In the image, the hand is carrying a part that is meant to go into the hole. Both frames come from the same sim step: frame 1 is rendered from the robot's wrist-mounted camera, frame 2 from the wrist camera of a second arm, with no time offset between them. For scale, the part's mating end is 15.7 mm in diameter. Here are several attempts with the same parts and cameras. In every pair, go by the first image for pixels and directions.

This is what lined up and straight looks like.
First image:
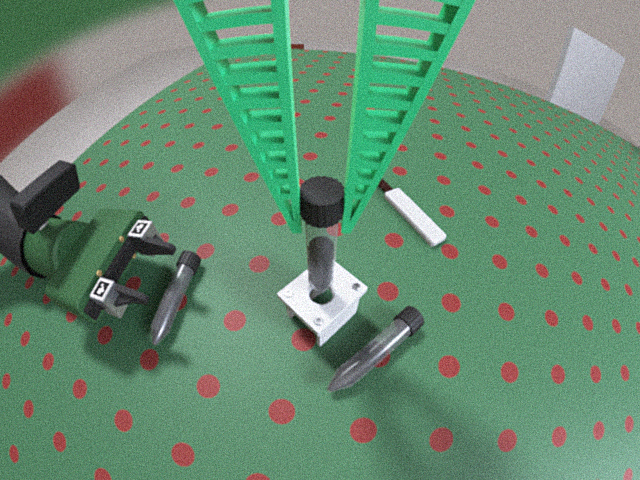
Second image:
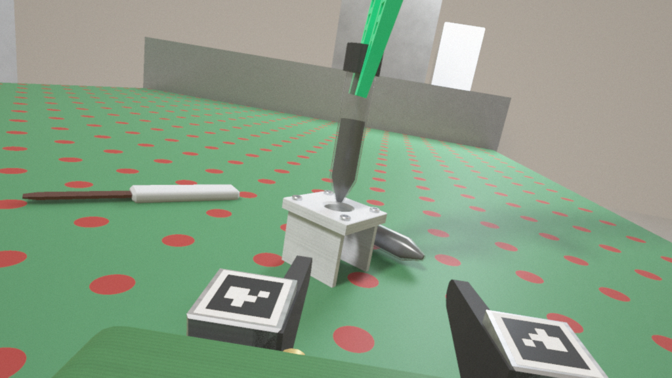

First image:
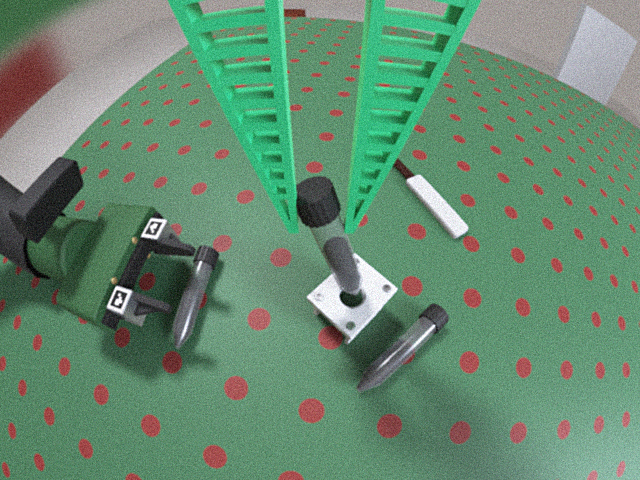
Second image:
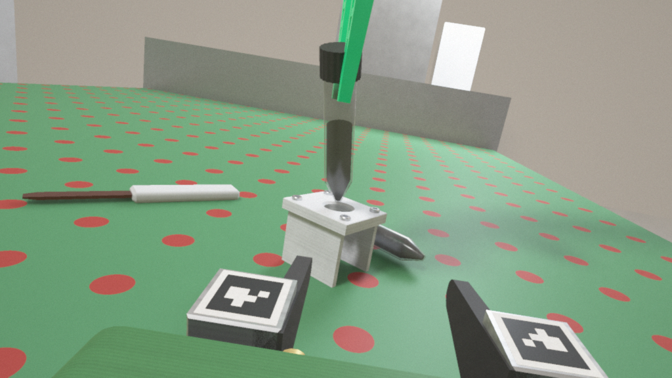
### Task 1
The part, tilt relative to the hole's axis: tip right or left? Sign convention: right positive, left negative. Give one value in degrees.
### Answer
21
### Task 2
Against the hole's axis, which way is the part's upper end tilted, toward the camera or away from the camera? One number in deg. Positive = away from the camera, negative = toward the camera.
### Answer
4
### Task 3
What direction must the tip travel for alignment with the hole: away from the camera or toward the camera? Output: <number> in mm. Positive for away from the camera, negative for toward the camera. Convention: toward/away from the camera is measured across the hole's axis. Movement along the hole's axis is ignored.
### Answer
-1
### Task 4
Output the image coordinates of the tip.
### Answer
(355, 292)
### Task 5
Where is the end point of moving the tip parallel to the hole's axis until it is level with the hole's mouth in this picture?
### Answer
(354, 294)

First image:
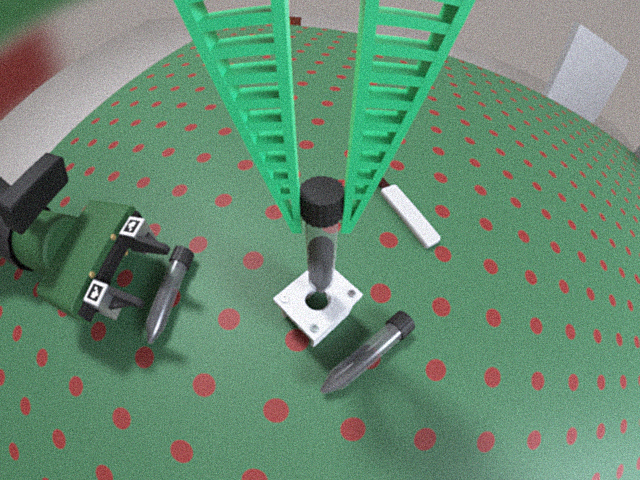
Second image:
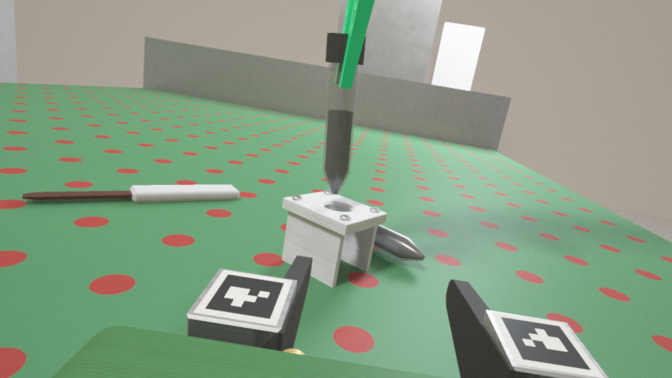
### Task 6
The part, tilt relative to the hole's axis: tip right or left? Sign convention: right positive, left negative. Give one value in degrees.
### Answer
4
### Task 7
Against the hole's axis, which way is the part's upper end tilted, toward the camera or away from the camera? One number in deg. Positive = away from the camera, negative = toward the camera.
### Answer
5
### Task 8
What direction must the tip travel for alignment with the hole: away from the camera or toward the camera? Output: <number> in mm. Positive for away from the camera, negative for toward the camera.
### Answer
-3
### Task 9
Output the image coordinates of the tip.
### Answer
(320, 290)
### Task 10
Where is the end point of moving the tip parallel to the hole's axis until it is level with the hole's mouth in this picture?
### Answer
(320, 294)
